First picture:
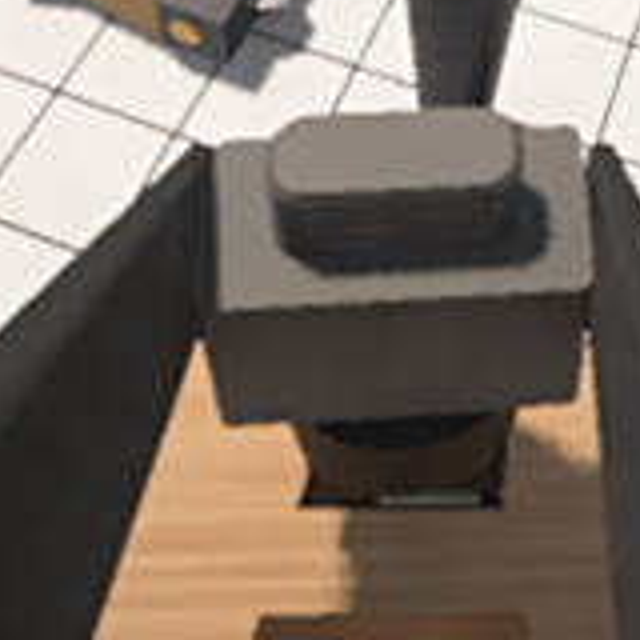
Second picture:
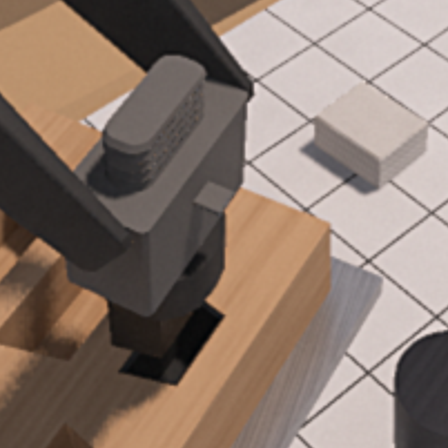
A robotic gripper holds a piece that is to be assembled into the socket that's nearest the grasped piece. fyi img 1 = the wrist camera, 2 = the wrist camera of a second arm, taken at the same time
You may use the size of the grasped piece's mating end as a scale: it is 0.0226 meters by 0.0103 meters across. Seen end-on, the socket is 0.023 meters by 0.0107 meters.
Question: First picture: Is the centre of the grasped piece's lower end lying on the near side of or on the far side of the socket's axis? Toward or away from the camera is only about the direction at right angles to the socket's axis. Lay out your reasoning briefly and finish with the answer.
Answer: The first picture: bottom at [410, 451], socket at [404, 452]
The second picture: bottom at [161, 317], socket at [176, 338]
Let g be the gap along the axis, d the offset away from the first picture's camera, and s the offset to the right in the first picture
s ≈ 0.7 mm
In the first picture it looks 0.2 mm out along the axis: 0.31 g + 0.95 d - 0.01 s = 0.2
In the second picture it looks 4.7 mm out along the axis: 0.56 g - 0.51 d - 0.65 s = 4.7
Solving: g = 7.2 mm, d = -2.1 mm
=> near side

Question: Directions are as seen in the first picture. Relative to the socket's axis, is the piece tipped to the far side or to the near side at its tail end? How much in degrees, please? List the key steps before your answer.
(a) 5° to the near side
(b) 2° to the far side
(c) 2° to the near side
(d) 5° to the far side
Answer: Bottom at [410, 451]
50 mm back along its center line: [399, 224]
If it were straight, that would be at [417, 262]
The difference has a component of 40.2 px to the far side
At about 10.14 px/mm, that's 40.2 / 10.14 = 4.0 mm
Its tail end leans asin(4.0 / 50) = 5° that way, so its bottom points to the near side
=> d

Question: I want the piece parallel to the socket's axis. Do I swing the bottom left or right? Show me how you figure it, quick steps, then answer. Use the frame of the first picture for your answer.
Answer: Bottom at [410, 451]
50 mm back along its center line: [399, 224]
If it were straight, that would be at [417, 262]
The difference has a component of 19.4 px left
At about 10.39 px/mm, that's 19.4 / 10.39 = 1.9 mm
Its tail end leans asin(1.9 / 50) = 2° that way, so its bottom points right
=> left

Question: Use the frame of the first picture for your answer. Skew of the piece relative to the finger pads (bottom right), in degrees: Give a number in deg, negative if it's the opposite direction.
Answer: 0

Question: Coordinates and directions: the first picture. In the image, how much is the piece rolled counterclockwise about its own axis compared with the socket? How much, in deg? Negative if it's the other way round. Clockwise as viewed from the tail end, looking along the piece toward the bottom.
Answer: +3

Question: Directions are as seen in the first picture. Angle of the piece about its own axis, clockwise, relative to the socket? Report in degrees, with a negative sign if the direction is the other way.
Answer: -3
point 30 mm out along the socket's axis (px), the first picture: [407, 355]
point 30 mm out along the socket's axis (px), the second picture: [161, 249]
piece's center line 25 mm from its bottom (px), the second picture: [159, 241]
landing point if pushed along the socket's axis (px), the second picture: [165, 337]
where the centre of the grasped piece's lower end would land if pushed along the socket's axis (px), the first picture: [410, 472]

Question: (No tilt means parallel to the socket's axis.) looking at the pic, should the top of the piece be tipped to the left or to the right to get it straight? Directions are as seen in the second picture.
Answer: left

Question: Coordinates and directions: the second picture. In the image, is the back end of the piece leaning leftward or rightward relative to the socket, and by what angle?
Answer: Rightward, 5°
